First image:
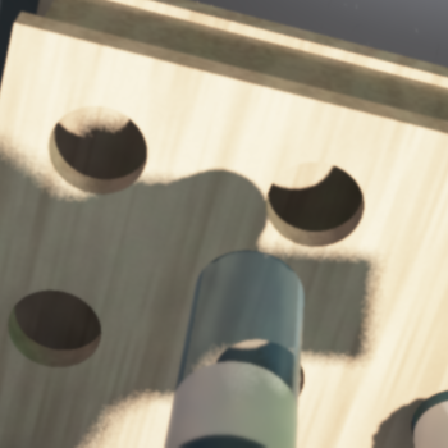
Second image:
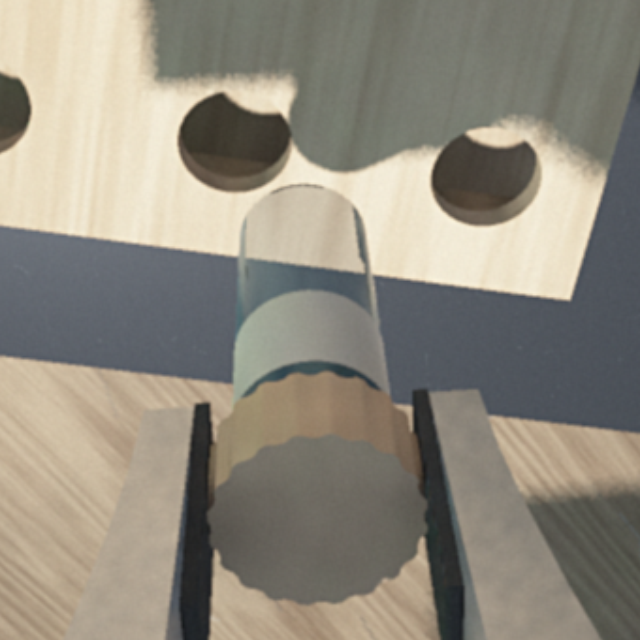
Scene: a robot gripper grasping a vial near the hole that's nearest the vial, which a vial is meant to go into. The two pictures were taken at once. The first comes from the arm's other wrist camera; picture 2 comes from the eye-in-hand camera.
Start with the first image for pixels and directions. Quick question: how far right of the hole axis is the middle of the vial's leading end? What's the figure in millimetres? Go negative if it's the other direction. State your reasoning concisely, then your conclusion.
Tip at (249, 292), hole at (315, 205)
Gap along the axis ≈ 27.9 mm
Pushed straight in, it lands at (258, 198)
Its miss has a component of 57.3 px left
Scale that way ≈ 5.56 px/mm
Offset = 57.3 / 5.56 = 10.3 mm
So: -10.3

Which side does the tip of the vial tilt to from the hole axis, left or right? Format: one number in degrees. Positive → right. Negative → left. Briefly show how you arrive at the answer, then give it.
Tip at (249, 292)
30 mm back along its center line: (232, 430)
If it were straight, that would be at (237, 429)
The difference has a component of 4.5 px left
At about 7.48 px/mm, that's 4.5 / 7.48 = 0.6 mm
Its rear end leans asin(0.6 / 30) = 1° that way, so its tip points right
So: 1

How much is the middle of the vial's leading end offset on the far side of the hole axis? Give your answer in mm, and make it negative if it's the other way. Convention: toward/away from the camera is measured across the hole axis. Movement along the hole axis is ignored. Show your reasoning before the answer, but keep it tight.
The first image: tip at (249, 292), hole at (315, 205)
The second image: tip at (302, 236), hole at (234, 142)
Let g be the gap along the axis, d the offset away from the first image's camera, and s the offset to the right in the first image
s ≈ -10.3 mm
In the first image it looks 13.7 mm out along the axis: 0.53 g + 0.85 d + 0.04 s = 13.7
In the second image it looks 11.8 mm out along the axis: 0.45 g - 0.88 d + 0.15 s = 11.8
Solving: g = 28.0 mm, d = -0.9 mm
So: -0.9
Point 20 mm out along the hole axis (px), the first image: (314, 270)
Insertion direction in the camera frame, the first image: [0.03, -0.36, 0.93]
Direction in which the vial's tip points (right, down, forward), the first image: [0.05, -0.37, 0.93]
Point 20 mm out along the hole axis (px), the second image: (229, 207)
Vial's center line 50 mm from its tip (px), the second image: (316, 490)
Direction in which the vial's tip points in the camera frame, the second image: [-0.05, -0.42, 0.91]
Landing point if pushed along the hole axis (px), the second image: (301, 143)

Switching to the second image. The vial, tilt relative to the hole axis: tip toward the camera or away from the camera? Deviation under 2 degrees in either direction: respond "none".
none
